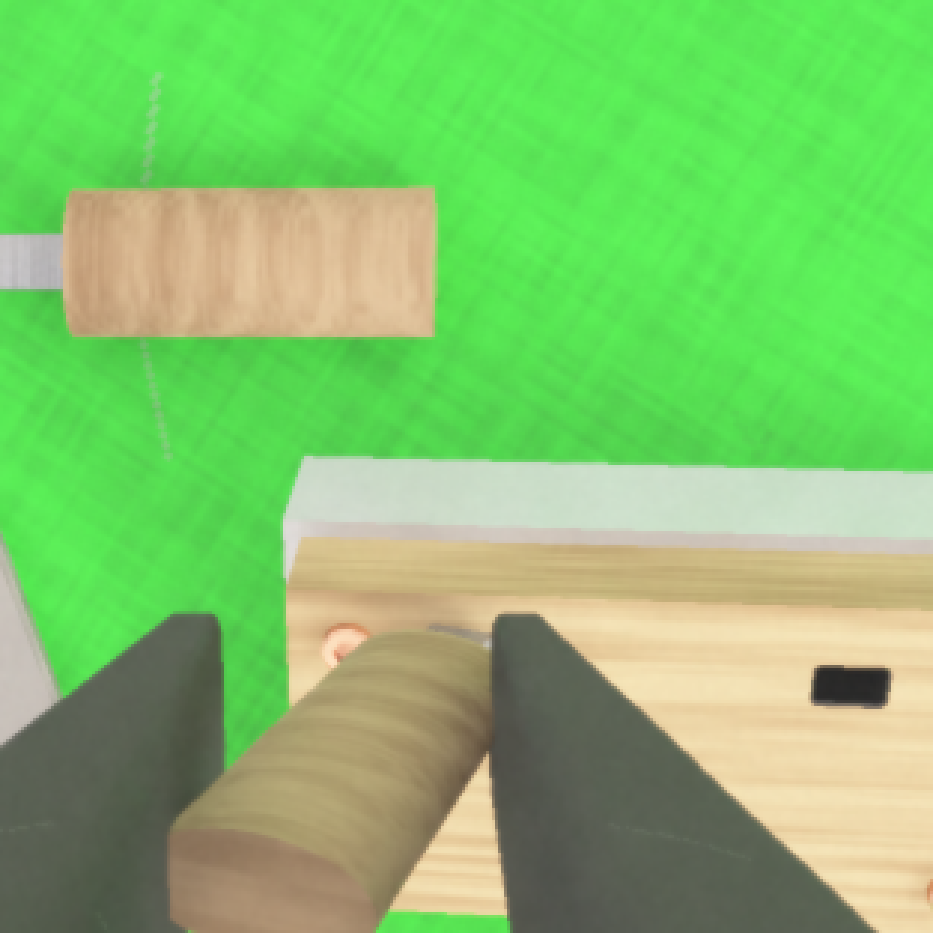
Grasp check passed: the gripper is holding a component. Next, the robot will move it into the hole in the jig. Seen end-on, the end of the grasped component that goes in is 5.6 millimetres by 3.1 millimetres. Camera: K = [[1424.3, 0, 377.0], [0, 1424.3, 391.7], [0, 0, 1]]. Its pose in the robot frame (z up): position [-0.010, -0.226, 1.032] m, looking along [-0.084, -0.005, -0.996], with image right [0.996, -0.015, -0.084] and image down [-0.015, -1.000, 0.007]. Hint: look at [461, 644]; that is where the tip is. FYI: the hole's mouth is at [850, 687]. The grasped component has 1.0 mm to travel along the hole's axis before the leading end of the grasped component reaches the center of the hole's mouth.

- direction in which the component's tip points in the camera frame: [0.32, -0.15, 0.93]
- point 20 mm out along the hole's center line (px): [910, 836]
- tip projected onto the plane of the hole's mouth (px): [461, 637]
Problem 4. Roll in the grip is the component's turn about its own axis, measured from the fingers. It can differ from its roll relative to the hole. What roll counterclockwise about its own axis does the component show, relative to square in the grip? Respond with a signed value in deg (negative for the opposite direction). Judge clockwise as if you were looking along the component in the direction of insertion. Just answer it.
-3
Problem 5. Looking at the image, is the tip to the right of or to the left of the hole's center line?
left
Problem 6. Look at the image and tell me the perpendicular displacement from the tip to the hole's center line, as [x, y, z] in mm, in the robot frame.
[34.0, -4.5, -1.3]
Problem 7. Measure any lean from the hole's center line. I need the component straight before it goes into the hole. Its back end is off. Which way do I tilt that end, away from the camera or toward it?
Away from the camera.
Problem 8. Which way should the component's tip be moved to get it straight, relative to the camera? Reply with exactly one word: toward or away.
toward
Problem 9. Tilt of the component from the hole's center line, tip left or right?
right
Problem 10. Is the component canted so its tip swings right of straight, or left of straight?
Right
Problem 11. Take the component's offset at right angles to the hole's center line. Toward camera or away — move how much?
10.5 mm away from the camera.
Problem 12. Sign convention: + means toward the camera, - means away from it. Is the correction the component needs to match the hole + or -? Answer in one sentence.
The correction is -.
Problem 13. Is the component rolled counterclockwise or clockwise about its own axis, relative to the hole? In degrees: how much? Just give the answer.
1° clockwise
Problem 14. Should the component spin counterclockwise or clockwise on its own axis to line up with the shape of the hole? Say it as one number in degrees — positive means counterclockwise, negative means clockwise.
1
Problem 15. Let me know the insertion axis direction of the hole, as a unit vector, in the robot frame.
[0.01, 0.36, -0.93]
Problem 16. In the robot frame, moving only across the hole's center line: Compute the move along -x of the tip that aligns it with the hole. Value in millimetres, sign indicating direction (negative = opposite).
-34.0
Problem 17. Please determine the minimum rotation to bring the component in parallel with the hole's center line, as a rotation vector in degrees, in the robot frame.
[12, 12, 5]
